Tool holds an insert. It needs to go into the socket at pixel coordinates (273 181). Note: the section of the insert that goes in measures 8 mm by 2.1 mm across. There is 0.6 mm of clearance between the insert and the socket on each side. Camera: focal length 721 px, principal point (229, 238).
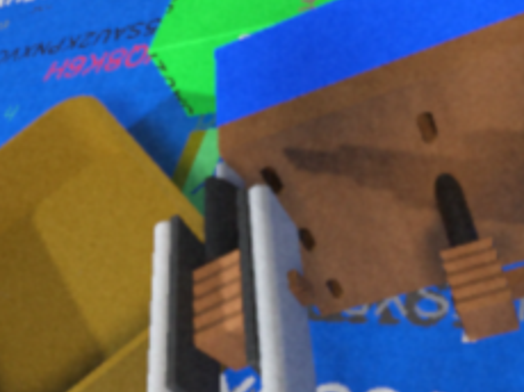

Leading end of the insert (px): (230, 174)
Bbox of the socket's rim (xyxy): [260, 166, 285, 195]
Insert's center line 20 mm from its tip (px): (234, 254)
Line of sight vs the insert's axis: 45.7 degrees
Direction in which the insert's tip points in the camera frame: [-0.03, -0.77, 0.63]
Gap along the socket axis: 6.4 mm
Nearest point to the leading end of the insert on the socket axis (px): (275, 202)
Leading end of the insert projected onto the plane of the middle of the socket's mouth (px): (229, 152)
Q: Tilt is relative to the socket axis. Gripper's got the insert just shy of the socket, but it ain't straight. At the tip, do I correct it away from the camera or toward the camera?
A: Away
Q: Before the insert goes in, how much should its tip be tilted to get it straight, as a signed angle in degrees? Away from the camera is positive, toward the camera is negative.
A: +1.6°
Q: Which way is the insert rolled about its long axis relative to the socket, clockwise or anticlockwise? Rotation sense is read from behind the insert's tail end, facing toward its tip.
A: Anticlockwise
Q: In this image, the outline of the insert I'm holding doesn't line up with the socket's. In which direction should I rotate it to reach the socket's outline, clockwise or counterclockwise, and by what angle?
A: Clockwise, 12.9°.
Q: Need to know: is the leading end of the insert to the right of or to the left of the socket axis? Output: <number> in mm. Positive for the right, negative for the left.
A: -8.5
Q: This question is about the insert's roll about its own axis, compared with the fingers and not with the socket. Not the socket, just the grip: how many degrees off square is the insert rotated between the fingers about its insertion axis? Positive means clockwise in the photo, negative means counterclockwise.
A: -10.0°
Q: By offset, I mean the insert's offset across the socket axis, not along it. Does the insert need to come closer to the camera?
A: No.
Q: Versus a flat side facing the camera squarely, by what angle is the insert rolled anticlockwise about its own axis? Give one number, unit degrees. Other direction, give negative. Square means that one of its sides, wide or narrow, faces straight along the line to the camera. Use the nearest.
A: 35.3
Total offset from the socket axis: 12.5 mm
